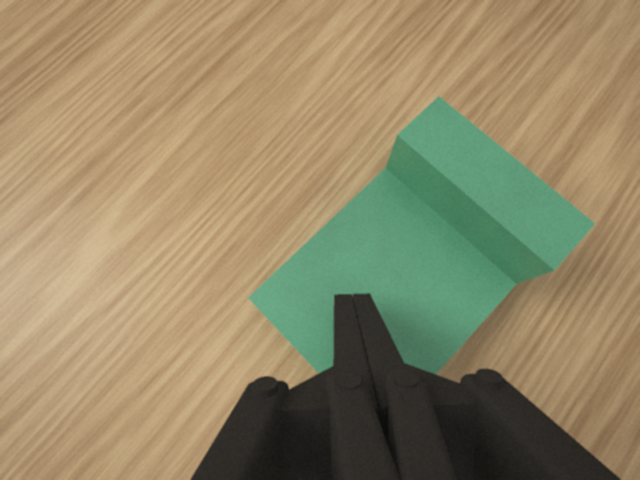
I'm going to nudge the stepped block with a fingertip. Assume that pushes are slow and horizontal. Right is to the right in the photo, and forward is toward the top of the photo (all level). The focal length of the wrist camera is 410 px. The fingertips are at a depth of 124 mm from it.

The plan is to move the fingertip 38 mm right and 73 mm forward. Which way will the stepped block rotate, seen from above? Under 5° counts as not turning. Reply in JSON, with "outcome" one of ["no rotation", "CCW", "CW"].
{"outcome": "CW"}

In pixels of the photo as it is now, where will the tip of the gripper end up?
(455, 107)

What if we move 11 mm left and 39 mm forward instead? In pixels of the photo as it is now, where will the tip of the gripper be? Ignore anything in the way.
(317, 199)
